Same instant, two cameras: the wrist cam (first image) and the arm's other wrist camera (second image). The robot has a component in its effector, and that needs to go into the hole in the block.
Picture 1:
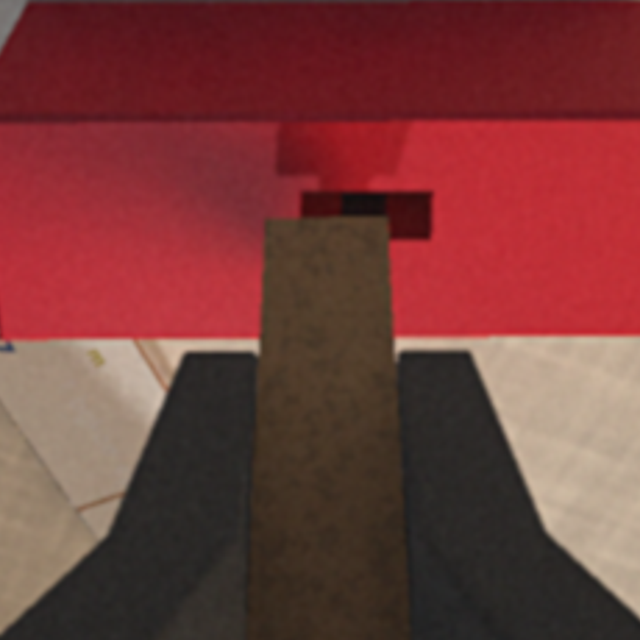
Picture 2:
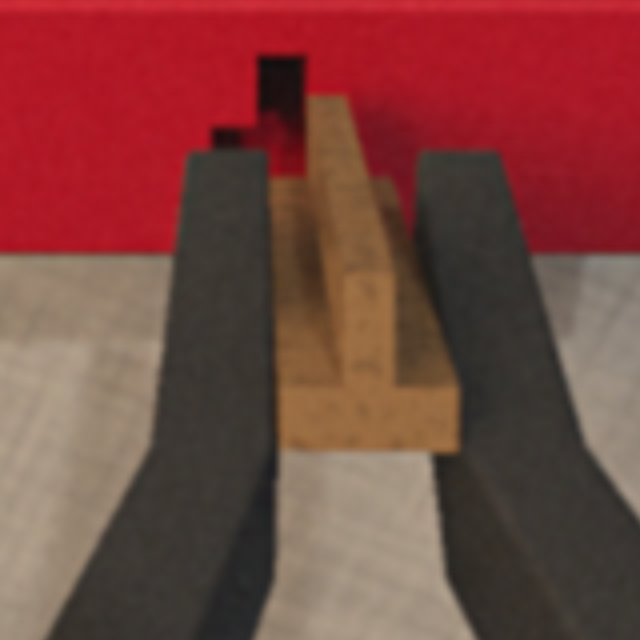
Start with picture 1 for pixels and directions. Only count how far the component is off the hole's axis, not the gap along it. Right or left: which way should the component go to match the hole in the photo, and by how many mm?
Right, 3.8 mm

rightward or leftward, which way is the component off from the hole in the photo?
leftward

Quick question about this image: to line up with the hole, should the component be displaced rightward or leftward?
It should be displaced rightward.

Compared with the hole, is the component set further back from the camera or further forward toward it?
Further forward

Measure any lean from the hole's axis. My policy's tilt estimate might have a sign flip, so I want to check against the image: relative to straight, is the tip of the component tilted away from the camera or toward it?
The tip is tilted toward the camera.

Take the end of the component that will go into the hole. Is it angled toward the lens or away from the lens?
Toward the lens

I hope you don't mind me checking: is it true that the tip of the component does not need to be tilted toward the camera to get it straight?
Yes
